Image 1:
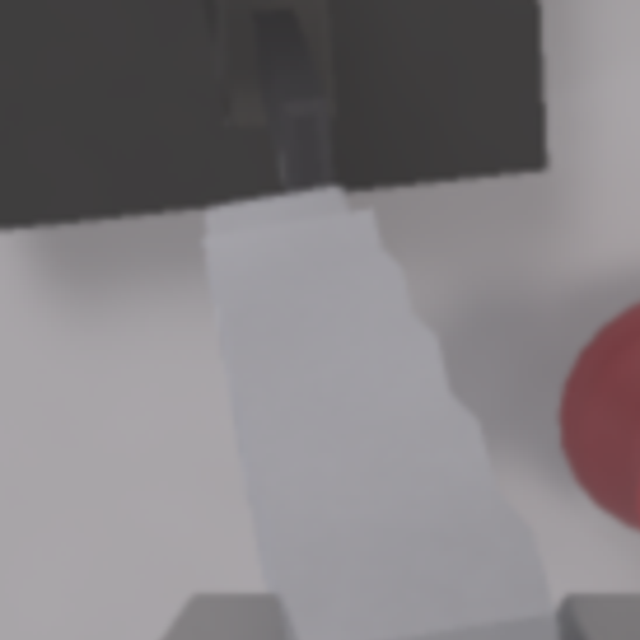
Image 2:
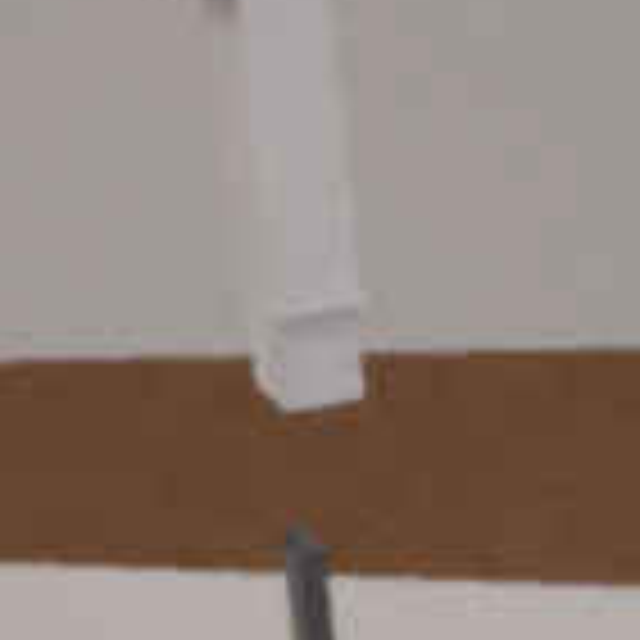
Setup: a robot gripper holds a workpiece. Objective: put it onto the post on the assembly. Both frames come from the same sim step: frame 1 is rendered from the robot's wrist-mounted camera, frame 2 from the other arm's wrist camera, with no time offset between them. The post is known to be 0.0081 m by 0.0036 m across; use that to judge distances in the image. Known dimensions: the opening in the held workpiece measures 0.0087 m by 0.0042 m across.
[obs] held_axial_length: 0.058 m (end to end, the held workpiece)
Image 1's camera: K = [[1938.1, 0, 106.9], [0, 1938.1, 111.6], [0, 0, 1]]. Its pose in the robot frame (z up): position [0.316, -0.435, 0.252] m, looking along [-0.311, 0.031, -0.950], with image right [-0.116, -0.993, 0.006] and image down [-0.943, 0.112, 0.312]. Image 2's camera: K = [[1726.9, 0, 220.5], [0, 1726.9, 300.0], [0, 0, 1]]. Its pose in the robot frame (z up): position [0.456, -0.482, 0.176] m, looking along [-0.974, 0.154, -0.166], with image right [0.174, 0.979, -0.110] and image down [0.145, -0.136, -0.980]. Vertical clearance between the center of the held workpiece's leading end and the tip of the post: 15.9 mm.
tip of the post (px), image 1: [308, 154]
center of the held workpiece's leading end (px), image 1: [288, 292]
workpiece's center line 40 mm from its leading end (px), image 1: [381, 586]
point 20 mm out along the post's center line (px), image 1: [340, 256]
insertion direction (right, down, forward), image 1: [-0.01, -0.31, 0.95]
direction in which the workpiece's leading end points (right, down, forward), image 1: [-0.02, -0.26, 0.96]
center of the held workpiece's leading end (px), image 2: [309, 391]
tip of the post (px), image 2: [302, 535]
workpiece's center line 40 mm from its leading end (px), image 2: [268, 51]
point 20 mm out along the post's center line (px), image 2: [284, 368]
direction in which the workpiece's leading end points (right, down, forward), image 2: [0.12, 0.97, 0.22]
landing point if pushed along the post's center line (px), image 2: [322, 521]
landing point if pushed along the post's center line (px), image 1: [268, 208]

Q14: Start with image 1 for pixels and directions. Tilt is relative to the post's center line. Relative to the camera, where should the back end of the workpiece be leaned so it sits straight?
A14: Away from the camera

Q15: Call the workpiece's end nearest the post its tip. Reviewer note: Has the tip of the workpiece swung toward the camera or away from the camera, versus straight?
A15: The tip has swung 2.5° away from the camera.

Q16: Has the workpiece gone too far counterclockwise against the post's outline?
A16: Yes

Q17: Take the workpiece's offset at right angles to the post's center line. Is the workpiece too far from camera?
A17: Yes

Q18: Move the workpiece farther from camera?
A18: No

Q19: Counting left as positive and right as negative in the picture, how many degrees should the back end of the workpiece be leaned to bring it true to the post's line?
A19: 1.7°

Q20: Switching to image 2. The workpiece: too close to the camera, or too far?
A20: Too far

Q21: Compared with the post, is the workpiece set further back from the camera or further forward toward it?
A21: Further back
